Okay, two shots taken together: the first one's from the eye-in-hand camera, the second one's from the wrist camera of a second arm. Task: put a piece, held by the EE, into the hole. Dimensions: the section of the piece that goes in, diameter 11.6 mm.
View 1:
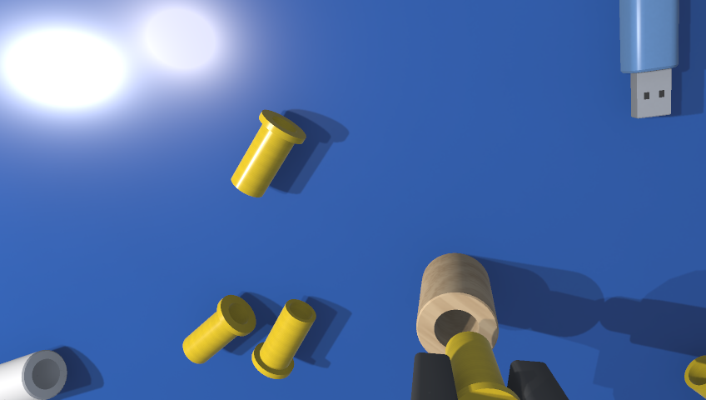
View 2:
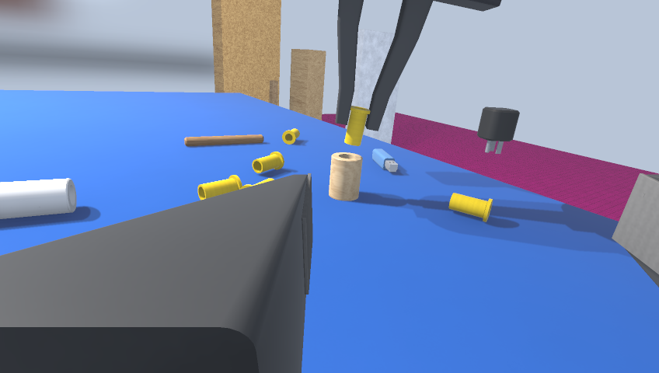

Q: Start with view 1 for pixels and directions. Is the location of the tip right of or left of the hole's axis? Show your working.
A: Tip at (468,351), hole at (456,330)
Gap along the axis ≈ 9.6 mm
Pushed straight in, it lands at (467,331)
Its miss has a component of 10.1 px right
Scale that way ≈ 3.75 px/mm
Offset = 10.1 / 3.75 = 2.7 mm
Final answer: right
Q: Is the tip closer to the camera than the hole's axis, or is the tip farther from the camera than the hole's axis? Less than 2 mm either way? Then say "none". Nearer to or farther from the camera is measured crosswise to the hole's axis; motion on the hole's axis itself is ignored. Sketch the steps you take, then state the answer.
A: View 1: tip at (468,351), hole at (456,330)
View 2: tip at (352,143), hole at (347,156)
Let g be the gap along the axis, d the offset away from view 1's camera, and s the offset to the right in view 1
s ≈ 2.7 mm
In view 1 it looks 5.2 mm out along the axis: 0.5 g + 0.87 d - 0.02 s = 5.2
In view 2 it looks 9.2 mm out along the axis: 0.97 g - 0.25 d + 0.05 s = 9.2
Solving: g = 9.5 mm, d = 0.6 mm
Final answer: none
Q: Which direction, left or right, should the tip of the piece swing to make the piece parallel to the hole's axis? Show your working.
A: Tip at (468,351)
10 mm back along its center line: (475,376)
If it were straight, that would be at (470,375)
The difference has a component of 5.0 px right
At about 4.41 px/mm, that's 5.0 / 4.41 = 1.1 mm
Its tail end leans asin(1.1 / 10) = 6° that way, so its tip points left
Final answer: right
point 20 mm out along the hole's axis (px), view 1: (458,374)
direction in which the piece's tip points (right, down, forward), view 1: [0.08, -0.27, 0.96]
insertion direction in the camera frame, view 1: [0.19, -0.26, 0.95]
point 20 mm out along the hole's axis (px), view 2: (349,128)
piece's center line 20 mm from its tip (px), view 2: (358,115)
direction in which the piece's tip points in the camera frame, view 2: [-0.19, 0.92, 0.35]
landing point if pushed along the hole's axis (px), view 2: (351,156)
